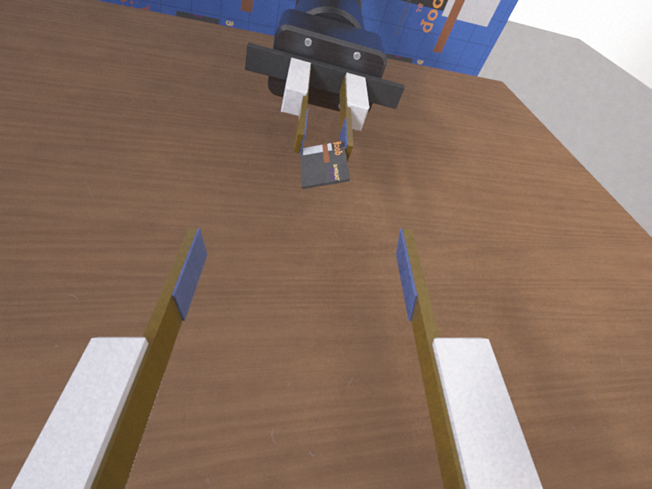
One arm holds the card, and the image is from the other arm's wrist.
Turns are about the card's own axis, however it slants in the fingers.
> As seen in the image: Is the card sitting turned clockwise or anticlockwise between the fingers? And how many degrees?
Anticlockwise, 23 degrees
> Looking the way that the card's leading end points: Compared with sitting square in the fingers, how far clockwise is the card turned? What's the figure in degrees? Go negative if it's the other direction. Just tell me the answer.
23
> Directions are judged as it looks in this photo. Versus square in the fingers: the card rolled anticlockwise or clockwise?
Anticlockwise
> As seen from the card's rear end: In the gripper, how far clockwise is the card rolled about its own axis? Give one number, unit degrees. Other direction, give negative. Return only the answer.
23
